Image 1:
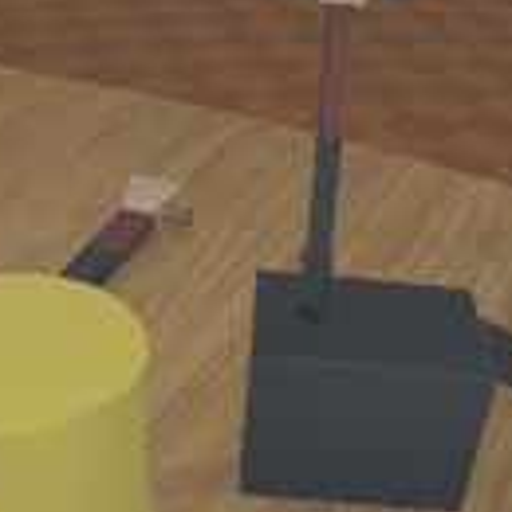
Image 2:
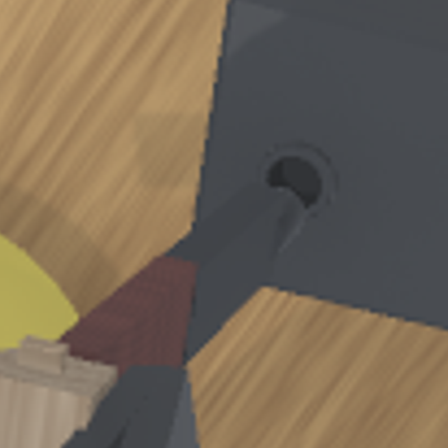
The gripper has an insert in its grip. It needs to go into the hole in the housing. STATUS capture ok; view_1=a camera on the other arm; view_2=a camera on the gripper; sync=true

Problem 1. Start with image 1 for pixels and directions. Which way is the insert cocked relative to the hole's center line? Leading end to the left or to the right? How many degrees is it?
1° right
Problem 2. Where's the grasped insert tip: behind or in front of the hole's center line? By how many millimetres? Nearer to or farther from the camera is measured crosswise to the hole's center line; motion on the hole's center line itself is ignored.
2.3 mm in front
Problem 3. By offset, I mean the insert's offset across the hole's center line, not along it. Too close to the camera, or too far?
Too close.
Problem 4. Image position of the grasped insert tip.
(313, 299)
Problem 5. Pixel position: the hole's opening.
(311, 313)
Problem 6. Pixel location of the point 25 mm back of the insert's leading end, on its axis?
(324, 190)
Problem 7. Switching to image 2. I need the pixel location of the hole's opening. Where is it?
(294, 183)
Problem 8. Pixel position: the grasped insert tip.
(279, 212)
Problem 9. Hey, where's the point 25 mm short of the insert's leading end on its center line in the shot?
(212, 274)
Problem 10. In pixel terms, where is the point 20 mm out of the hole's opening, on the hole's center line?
(247, 230)
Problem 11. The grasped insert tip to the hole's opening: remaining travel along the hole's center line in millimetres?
4.9 mm
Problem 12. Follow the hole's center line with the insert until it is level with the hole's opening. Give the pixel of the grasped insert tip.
(290, 201)
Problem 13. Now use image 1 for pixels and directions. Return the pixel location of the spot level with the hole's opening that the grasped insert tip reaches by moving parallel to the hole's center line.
(310, 319)
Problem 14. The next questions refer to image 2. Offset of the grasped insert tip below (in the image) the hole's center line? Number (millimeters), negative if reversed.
2.2
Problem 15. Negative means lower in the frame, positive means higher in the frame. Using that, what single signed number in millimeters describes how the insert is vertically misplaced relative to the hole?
-2.2 mm
